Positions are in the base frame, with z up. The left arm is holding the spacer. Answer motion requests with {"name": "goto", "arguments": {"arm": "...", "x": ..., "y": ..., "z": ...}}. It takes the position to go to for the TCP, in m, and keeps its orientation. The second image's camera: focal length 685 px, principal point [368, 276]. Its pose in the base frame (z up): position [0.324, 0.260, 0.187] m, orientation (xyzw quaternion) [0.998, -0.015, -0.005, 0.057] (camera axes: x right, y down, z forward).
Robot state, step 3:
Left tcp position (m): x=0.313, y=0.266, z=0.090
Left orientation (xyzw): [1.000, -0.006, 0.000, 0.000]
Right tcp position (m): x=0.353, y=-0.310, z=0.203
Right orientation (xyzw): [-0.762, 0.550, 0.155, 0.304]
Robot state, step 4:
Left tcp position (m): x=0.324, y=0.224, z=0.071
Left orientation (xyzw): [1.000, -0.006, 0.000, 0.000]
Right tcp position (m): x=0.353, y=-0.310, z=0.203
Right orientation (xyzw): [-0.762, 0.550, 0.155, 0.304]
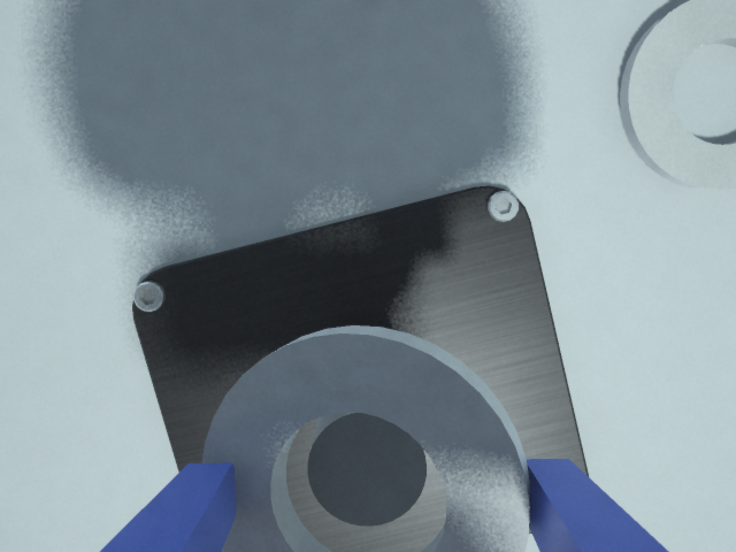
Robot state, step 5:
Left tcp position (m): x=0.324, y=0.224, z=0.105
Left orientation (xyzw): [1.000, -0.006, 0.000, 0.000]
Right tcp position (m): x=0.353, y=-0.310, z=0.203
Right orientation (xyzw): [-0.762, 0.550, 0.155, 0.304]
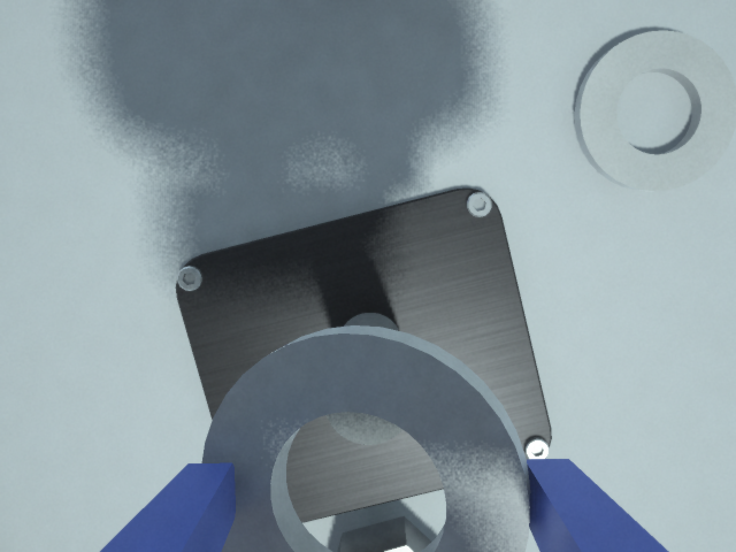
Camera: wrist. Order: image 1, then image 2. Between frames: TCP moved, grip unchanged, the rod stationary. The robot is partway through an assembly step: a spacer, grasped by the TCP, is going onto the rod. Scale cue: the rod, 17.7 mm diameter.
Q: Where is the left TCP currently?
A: x=0.324, y=0.224, z=0.105

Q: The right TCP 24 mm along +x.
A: {"name": "goto", "arguments": {"arm": "right", "x": 0.377, "y": -0.310, "z": 0.203}}
